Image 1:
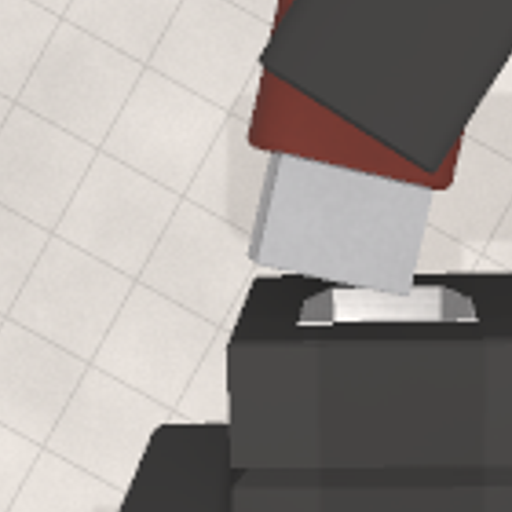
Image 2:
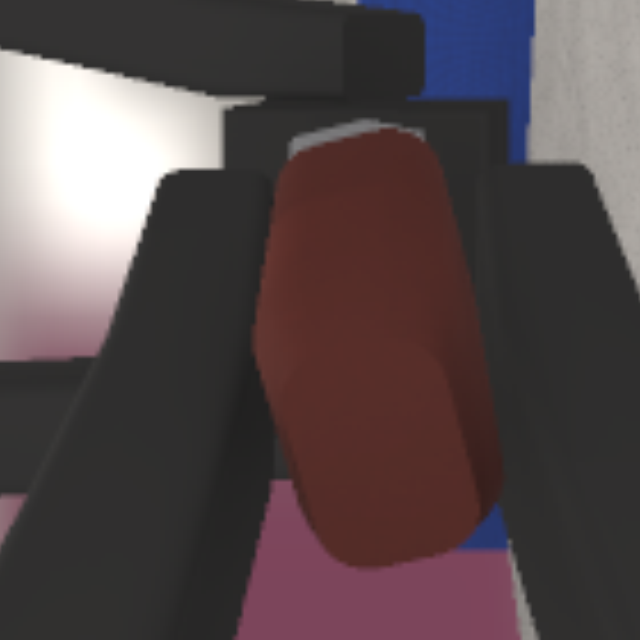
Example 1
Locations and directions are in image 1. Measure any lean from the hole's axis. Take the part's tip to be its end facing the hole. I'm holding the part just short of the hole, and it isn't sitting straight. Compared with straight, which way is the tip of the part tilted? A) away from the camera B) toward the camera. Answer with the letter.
B
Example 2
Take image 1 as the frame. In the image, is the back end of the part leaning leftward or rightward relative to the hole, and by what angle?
Rightward, 14°
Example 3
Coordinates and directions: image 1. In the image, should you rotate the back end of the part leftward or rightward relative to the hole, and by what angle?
Leftward, 14°
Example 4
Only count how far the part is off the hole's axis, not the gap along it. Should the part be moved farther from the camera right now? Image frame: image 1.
No
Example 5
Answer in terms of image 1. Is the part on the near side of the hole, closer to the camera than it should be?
No
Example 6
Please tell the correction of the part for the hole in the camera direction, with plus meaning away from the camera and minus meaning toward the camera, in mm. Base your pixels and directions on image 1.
-2.8 mm
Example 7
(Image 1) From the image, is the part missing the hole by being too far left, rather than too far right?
Yes
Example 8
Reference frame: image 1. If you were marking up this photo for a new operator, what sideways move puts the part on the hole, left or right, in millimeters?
Right, 6.3 mm
